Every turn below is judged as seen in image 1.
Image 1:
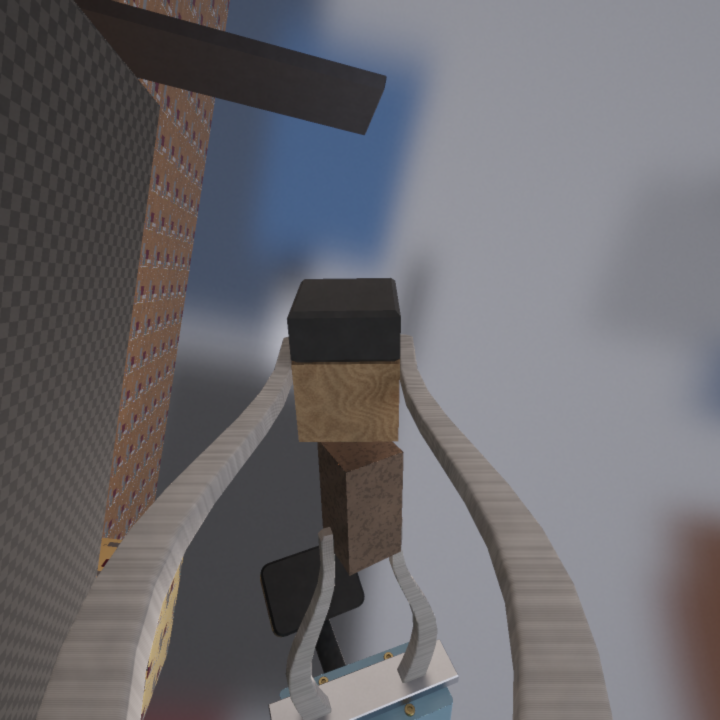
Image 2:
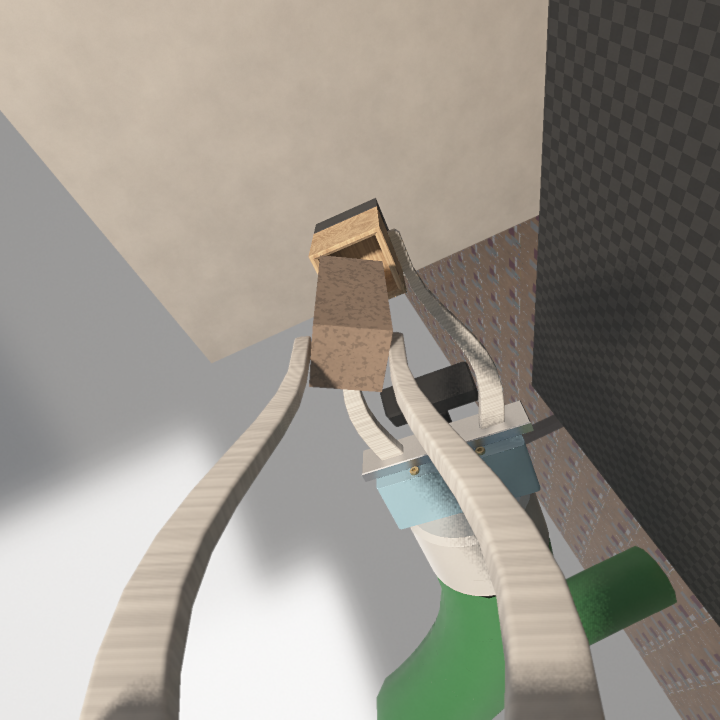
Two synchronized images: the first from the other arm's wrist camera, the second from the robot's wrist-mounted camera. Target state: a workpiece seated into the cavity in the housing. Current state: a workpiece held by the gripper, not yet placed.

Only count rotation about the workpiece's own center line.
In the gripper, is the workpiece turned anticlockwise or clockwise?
Anticlockwise
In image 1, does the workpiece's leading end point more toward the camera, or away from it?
Toward
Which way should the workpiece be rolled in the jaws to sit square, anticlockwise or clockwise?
Clockwise
